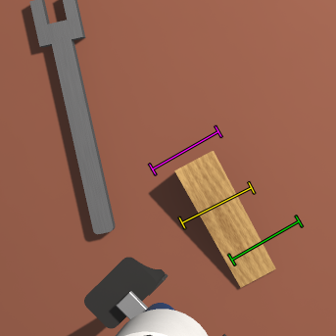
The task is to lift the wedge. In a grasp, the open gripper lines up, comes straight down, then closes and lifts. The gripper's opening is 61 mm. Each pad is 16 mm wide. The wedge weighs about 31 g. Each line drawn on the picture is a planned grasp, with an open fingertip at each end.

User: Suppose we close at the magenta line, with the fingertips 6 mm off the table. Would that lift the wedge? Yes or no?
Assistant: No
